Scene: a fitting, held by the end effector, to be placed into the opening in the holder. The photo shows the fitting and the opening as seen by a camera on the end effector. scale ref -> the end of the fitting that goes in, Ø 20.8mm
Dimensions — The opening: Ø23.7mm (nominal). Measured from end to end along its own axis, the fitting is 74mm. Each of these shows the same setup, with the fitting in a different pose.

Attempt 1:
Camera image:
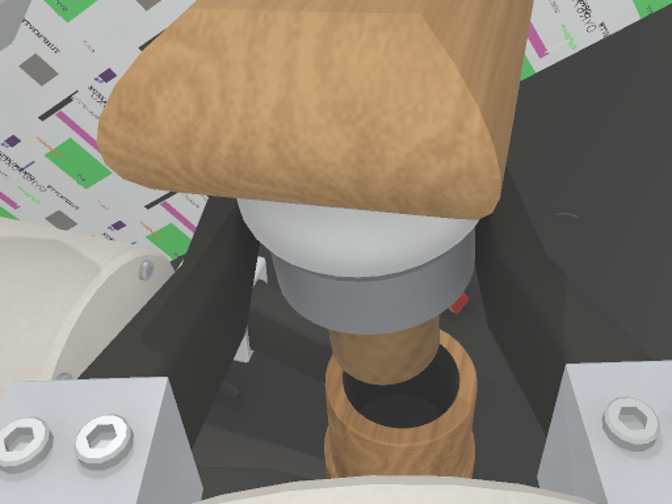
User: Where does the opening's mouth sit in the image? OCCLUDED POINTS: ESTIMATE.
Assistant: (401, 376)

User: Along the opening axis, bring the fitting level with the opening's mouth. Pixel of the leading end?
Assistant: (385, 376)

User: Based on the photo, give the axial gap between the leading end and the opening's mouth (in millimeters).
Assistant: 10.8

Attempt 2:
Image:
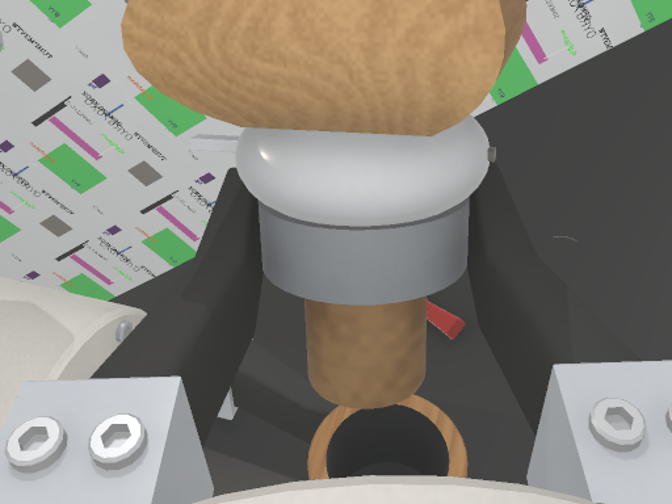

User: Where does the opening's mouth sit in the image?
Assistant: (387, 457)

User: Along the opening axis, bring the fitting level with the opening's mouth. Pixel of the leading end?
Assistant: (368, 439)

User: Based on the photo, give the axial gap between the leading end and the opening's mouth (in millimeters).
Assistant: 20.9
